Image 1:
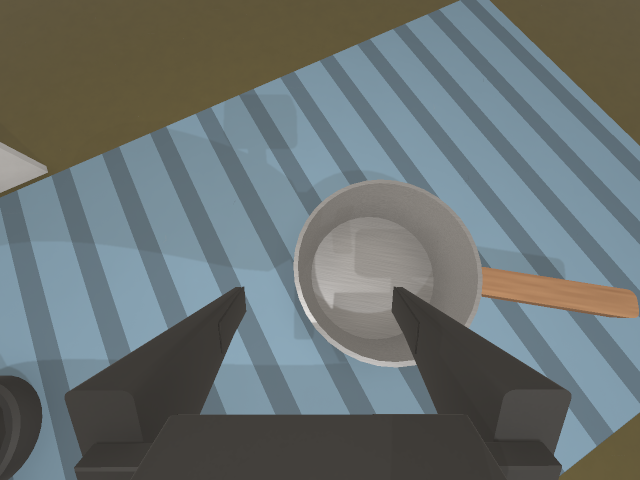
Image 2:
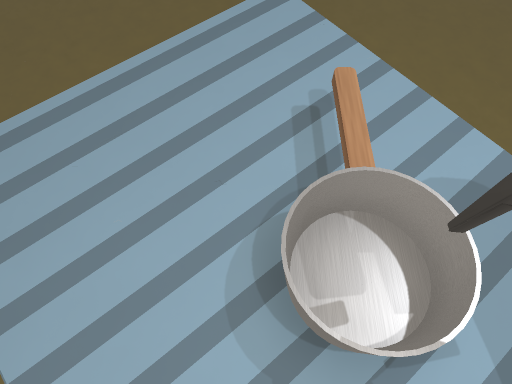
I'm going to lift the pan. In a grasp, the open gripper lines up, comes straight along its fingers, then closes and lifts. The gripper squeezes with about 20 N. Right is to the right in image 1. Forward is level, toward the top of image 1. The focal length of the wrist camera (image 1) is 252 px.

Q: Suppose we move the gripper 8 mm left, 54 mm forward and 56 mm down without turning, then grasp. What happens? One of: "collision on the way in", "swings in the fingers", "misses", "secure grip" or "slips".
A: swings in the fingers

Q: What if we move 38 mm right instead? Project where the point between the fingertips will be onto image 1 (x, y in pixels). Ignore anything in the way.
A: (386, 299)

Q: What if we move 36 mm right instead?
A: (382, 299)

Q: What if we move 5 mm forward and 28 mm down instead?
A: (319, 293)

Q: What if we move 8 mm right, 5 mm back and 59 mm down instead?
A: (328, 309)
